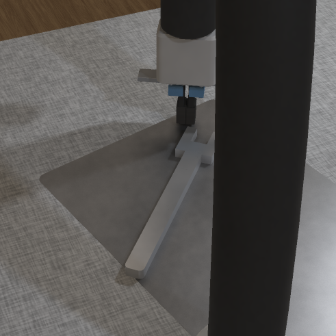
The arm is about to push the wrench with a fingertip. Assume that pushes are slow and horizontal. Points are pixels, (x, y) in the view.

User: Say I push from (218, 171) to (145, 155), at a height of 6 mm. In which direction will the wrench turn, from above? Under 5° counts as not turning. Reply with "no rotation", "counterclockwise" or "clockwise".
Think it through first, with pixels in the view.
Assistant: In the view, it goes mostly left.
The center of mass is at (175, 190).
The push's line passes above the center of mass.
Pushing left, above the center of mass, turns it counterclockwise.
Answer: counterclockwise
